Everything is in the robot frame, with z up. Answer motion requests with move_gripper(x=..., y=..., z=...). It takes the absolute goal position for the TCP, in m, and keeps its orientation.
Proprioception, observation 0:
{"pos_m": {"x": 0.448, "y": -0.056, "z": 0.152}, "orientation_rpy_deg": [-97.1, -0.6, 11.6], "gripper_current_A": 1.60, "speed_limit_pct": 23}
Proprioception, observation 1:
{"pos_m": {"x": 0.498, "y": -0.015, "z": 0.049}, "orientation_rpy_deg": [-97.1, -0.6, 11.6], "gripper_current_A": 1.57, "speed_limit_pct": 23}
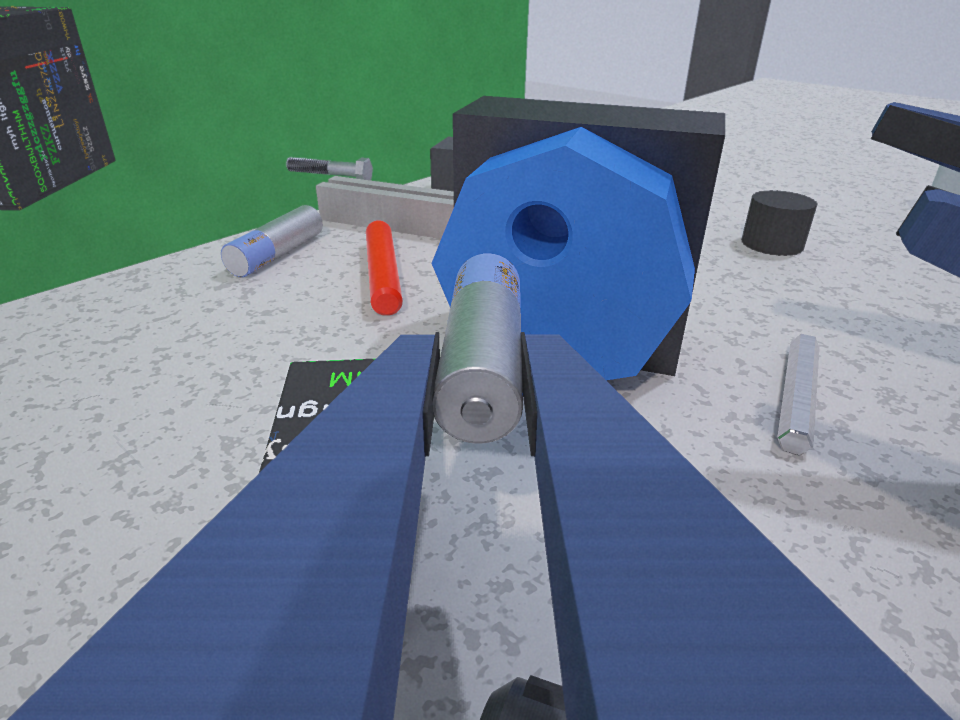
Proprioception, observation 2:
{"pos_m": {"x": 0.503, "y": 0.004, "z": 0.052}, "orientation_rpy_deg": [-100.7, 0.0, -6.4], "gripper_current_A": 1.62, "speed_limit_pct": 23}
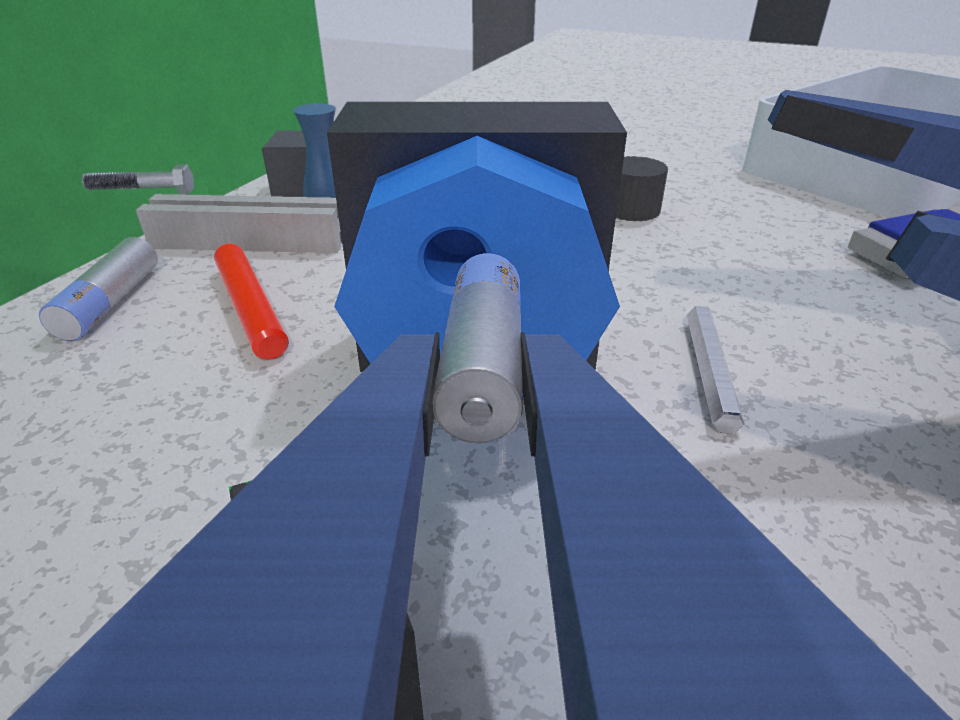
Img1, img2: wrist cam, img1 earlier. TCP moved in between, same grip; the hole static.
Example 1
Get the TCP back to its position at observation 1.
move_gripper(x=0.498, y=-0.015, z=0.049)
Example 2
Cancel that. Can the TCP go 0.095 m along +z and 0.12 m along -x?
move_gripper(x=0.383, y=0.004, z=0.147)
